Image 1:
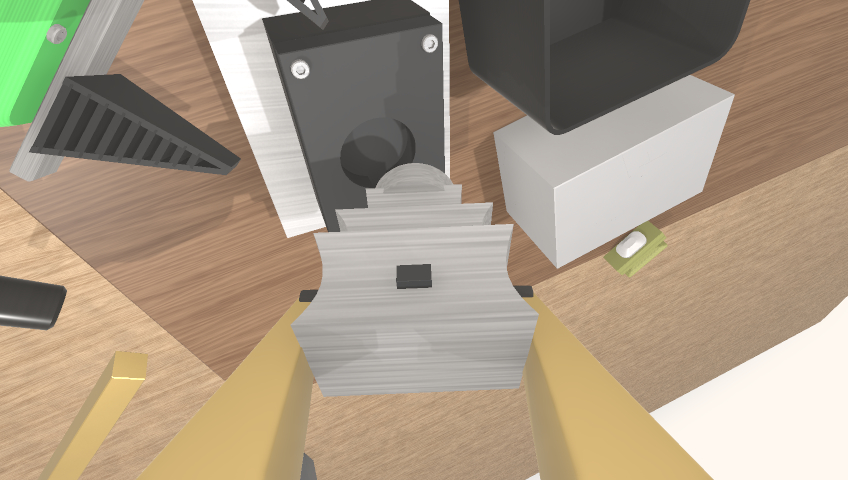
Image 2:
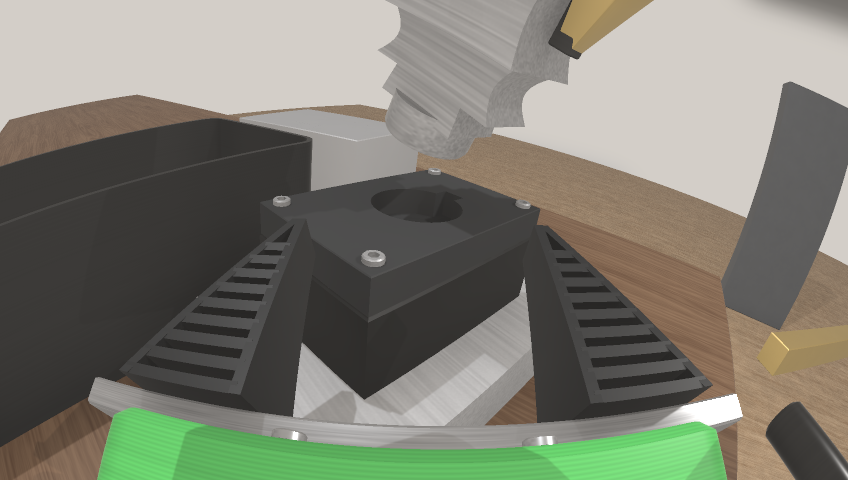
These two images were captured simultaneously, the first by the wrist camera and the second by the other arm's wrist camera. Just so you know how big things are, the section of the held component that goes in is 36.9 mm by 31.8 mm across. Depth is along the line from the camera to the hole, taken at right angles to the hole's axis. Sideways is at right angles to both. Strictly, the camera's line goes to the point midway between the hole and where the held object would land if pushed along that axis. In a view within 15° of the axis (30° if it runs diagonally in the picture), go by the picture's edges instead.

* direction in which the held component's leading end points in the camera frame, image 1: [-0.03, -0.69, 0.72]
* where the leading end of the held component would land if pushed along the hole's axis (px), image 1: (395, 166)
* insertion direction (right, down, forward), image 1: [-0.38, -0.63, 0.67]
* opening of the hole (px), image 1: (379, 154)
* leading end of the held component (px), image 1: (415, 196)
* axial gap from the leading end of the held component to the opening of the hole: 23 mm
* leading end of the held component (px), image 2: (425, 135)
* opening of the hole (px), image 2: (416, 204)
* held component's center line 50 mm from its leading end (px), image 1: (417, 297)
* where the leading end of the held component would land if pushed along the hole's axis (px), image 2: (418, 195)

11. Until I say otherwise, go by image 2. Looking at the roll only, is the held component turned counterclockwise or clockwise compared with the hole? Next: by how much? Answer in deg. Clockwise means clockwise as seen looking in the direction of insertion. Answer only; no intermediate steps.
clockwise, 1 degree

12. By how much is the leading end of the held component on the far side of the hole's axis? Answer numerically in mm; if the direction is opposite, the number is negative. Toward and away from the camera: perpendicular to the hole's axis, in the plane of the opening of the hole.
10

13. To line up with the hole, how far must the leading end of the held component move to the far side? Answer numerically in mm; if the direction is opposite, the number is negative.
-10
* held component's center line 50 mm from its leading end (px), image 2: (486, 6)
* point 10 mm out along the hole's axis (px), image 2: (420, 176)
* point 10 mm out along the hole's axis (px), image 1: (386, 167)

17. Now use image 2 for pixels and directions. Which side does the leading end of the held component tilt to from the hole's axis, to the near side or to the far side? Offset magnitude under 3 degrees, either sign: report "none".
far side

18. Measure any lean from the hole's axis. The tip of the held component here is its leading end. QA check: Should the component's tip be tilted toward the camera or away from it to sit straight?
The tip should be tilted 14° toward the camera.

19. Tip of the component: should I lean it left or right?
Right.
